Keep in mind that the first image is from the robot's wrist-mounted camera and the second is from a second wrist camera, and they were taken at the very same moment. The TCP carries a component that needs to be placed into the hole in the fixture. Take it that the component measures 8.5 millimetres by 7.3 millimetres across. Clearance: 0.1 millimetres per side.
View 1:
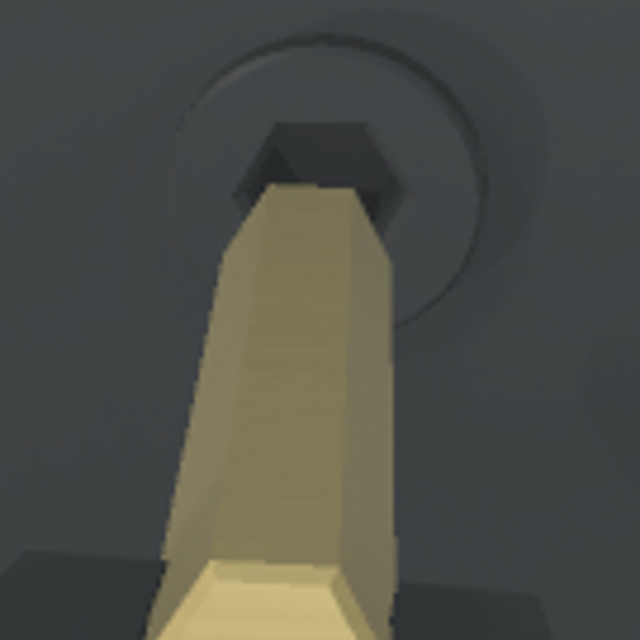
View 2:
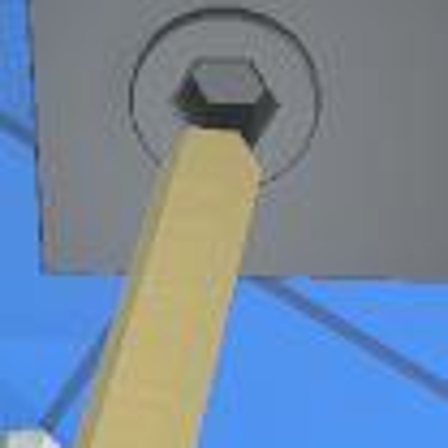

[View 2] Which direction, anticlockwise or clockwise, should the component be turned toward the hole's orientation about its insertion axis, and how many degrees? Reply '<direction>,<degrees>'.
anticlockwise,4
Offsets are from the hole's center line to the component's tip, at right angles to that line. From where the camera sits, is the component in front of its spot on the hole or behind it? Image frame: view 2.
behind
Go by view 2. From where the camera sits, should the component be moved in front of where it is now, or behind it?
in front
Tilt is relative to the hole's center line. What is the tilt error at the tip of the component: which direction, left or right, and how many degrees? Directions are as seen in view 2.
Right, 2°
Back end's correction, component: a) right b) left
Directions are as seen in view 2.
a
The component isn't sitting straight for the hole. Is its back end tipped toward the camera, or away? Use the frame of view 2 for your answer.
Away
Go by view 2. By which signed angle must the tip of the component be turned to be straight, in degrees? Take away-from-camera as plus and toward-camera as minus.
+12°
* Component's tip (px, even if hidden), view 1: (307, 255)
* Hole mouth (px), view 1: (325, 198)
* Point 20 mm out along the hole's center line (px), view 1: (286, 361)
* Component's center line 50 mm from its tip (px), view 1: (278, 561)
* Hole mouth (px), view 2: (223, 104)
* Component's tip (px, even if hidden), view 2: (213, 162)
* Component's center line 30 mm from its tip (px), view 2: (148, 394)
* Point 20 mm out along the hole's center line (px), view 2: (204, 195)
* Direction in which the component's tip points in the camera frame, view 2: [0.17, -0.52, 0.83]
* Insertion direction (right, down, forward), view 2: [0.10, -0.35, 0.93]
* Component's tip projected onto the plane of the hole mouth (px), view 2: (222, 117)
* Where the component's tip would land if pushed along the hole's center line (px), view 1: (326, 177)
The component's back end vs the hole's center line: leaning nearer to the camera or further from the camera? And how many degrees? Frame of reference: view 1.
Nearer, 12°
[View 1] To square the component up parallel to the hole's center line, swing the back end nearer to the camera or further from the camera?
Further
